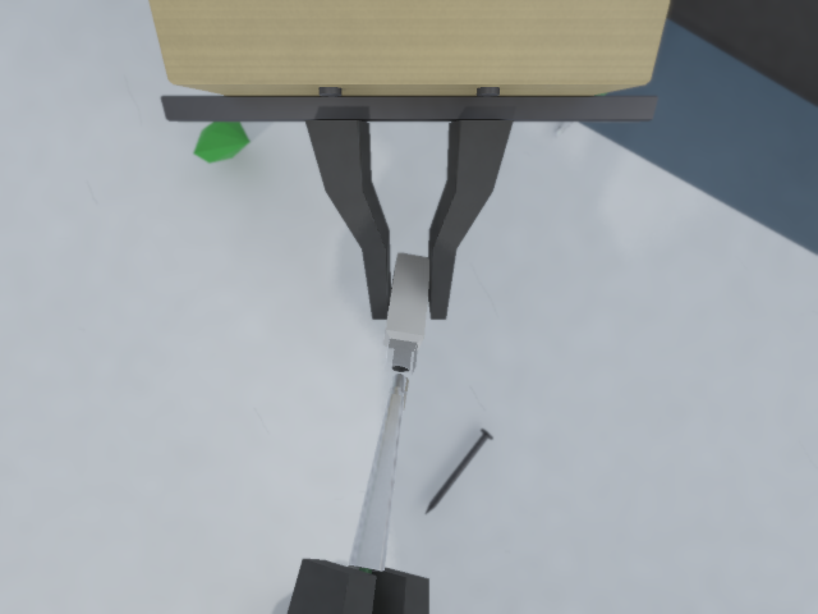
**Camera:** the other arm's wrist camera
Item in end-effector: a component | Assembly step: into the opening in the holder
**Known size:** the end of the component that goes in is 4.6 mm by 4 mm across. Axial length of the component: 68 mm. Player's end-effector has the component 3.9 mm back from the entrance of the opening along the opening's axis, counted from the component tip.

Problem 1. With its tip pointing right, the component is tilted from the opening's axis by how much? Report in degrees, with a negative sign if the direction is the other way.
3.0

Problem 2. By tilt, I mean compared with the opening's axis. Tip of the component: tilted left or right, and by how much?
Right by 3.0°

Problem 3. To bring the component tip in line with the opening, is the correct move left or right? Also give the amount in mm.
0 mm

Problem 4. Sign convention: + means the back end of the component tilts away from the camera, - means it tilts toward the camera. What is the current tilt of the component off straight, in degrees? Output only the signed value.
-9.5

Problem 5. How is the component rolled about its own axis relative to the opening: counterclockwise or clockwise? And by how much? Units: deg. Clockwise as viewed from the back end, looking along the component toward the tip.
Can't tell exactly from this view: probably between 22.0 degrees clockwise and 13.0 degrees counterclockwise. I'd look again from closer, or from another side.

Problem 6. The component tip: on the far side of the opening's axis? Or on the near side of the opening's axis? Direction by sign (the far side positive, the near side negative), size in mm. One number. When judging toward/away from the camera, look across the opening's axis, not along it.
-4
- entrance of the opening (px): [399, 369]
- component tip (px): [399, 376]
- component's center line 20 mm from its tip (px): [386, 450]
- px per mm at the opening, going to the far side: 1.3
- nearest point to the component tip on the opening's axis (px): [397, 381]
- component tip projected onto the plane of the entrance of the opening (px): [401, 363]
